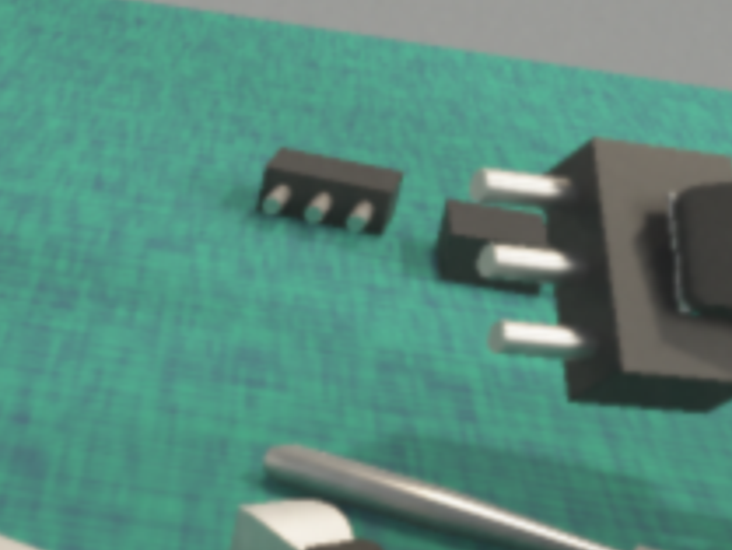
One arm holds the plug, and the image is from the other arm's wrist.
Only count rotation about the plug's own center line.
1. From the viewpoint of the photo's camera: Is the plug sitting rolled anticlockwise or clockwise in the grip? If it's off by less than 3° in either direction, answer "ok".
Anticlockwise
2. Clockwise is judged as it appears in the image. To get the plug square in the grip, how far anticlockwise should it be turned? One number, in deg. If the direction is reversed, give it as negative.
-5.1
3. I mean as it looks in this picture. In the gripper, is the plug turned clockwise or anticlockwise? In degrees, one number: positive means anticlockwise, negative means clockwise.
5.1
